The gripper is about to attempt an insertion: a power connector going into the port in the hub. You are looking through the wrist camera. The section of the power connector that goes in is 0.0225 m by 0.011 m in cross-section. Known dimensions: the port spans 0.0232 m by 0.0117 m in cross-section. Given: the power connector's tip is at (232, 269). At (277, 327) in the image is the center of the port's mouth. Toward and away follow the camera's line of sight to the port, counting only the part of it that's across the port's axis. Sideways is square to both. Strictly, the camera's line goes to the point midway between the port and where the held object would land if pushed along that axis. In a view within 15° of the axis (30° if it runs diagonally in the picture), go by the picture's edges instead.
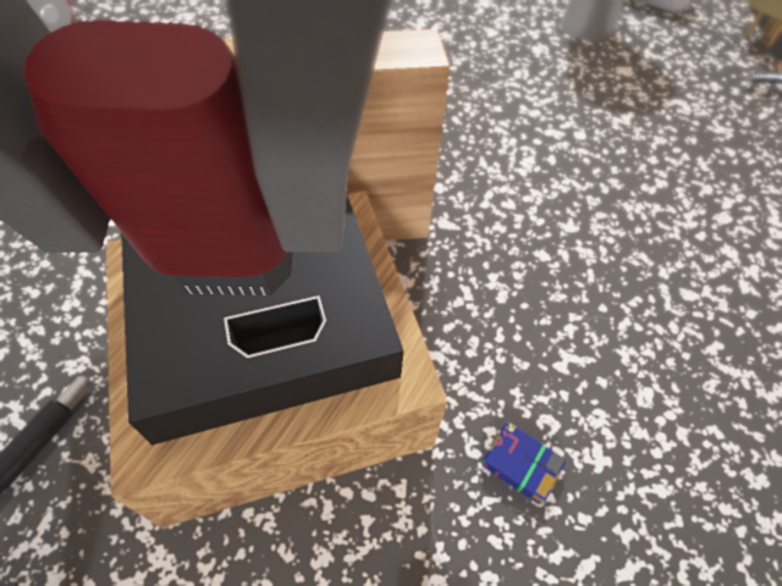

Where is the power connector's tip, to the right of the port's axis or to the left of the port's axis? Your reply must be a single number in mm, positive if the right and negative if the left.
-5.2

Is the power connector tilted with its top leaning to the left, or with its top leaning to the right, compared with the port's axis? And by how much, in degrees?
Left, 3 degrees

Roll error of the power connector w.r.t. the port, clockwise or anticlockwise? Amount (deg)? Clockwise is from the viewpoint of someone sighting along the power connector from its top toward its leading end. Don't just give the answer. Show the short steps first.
Across its leading end, its midline runs from (172, 268) to (291, 270)
Matched to the port, that would run from (172, 283) to (290, 255)
So it's rolled about 17° clockwise
So: Clockwise, 17 degrees

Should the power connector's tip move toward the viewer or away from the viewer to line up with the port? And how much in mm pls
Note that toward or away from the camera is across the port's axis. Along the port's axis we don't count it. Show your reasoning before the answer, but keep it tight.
Leading end at (232, 269), port at (277, 327)
Gap along the axis ≈ 33.1 mm
Pushed straight in, it lands at (261, 351)
Its miss has a component of 18.2 px toward the viewer
Scale that way ≈ 3.47 px/mm
Offset = 18.2 / 3.47 = 5.2 mm
So: Away, 5.2 mm

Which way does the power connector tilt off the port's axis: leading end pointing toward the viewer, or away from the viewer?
Away
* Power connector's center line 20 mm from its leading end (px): (203, 211)
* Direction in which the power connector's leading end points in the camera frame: [-0.04, 0.42, 0.91]
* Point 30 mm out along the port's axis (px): (255, 252)
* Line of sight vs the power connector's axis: 30 degrees
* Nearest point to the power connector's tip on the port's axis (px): (252, 242)
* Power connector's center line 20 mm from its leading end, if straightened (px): (205, 194)
